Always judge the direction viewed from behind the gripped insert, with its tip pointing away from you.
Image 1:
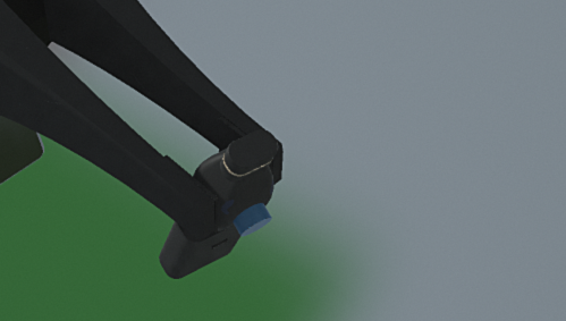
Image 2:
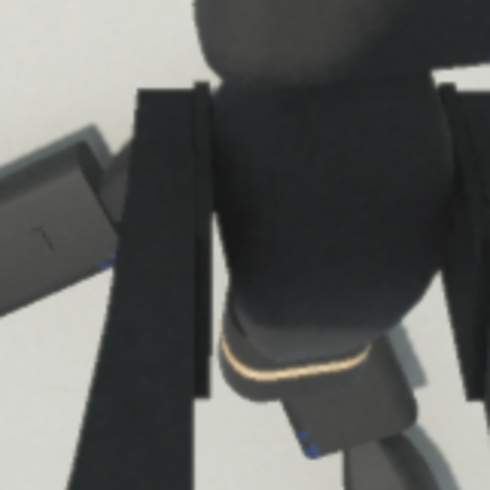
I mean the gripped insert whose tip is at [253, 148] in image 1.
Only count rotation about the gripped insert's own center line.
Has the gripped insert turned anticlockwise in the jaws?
yes
